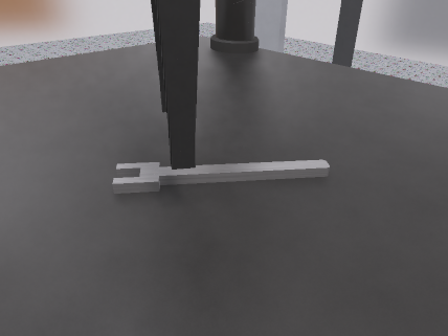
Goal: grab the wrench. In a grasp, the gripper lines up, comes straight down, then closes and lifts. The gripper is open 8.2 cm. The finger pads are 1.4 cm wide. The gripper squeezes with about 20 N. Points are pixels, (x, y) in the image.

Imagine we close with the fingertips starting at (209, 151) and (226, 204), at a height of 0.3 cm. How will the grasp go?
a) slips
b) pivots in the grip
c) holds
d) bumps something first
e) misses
c
